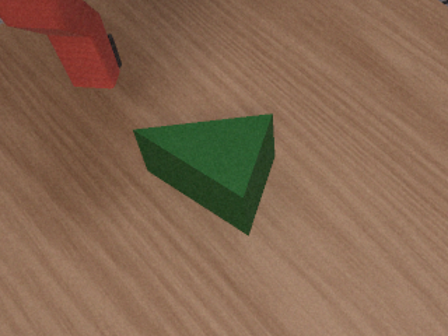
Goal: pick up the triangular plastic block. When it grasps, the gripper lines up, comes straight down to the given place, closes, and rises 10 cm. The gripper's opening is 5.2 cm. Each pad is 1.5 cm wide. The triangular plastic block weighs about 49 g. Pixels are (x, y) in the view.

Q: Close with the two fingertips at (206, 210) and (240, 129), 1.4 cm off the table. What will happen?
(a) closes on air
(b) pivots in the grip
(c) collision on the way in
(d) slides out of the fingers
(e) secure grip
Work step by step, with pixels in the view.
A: Way in: clear.
The fingers overlap it by 2.0 cm from their tips.
Width at the pads: 4.0 cm
Once gripped, the pads press on it about 20° from head-on.
Weight: about 49 g
Center of mass: (219, 166), 0.1 cm horizontally from the middle of where it's gripped
The pads can hold that.
Answer: e
